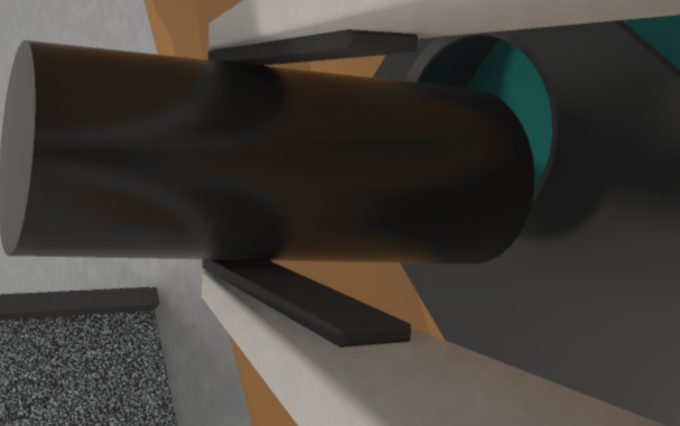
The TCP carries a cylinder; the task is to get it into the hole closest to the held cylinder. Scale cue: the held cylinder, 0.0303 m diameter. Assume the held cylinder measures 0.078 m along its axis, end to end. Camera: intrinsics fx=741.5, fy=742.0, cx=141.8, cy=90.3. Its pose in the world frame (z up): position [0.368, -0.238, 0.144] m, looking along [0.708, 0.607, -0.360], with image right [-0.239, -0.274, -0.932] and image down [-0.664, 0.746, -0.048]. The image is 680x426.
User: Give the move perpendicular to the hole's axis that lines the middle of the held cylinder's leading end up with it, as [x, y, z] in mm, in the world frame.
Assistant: [13.8, 1.3, 0.0]

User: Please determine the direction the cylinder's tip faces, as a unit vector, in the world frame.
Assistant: [-0.07, -0.01, -1.00]

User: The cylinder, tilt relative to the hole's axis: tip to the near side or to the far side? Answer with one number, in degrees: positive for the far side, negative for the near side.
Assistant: -3.0

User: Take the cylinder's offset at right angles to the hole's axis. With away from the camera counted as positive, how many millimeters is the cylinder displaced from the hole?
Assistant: -10.7 mm

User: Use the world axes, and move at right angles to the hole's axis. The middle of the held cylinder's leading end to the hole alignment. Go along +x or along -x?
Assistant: +x

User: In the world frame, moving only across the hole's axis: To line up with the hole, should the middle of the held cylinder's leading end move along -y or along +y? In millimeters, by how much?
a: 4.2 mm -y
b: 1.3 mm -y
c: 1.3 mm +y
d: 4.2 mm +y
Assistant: c

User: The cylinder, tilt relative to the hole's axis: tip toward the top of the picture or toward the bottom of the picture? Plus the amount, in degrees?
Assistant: Down, 2.4°

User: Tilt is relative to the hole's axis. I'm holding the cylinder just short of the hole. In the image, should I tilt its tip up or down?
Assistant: Up

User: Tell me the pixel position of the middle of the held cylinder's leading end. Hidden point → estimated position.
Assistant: (464, 175)

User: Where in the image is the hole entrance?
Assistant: (466, 126)

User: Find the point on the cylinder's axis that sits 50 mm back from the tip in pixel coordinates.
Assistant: (198, 158)

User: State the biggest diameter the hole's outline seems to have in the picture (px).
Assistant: 187 px

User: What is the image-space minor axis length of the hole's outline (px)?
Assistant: 143 px

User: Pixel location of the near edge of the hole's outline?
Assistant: (547, 125)

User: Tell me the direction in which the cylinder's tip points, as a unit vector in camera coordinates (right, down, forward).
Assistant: [0.95, 0.09, 0.31]

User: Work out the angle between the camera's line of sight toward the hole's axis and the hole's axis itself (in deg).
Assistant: 45.2°

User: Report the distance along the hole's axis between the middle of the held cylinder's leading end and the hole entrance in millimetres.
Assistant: 11.2 mm

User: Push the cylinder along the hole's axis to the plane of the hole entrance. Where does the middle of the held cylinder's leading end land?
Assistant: (512, 175)

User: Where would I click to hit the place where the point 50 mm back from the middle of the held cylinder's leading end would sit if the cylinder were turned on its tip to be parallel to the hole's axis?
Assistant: (204, 172)
